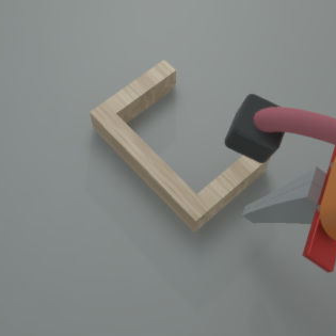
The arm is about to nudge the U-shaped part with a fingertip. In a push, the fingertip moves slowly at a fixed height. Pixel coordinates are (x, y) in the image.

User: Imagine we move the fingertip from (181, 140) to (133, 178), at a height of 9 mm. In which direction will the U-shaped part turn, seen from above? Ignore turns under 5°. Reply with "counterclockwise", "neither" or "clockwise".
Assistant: neither
